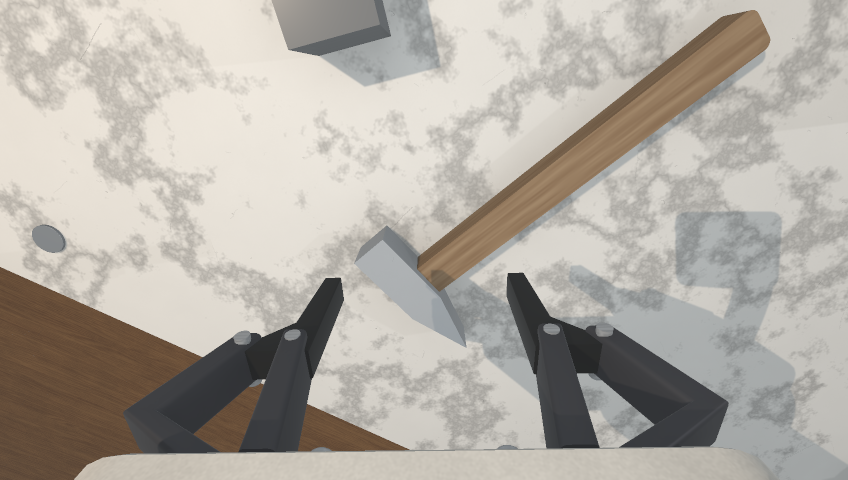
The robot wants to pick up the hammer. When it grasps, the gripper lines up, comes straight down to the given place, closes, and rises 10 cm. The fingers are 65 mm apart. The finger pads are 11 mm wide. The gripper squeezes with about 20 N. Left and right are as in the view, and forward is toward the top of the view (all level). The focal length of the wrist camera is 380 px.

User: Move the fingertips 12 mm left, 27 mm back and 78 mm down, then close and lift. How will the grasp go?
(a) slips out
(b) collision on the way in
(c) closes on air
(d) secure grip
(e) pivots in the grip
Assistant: b

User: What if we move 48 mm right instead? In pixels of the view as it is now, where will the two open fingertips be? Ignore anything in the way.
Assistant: (463, 290) and (630, 286)

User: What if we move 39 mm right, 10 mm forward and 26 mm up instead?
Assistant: (443, 304) and (648, 299)
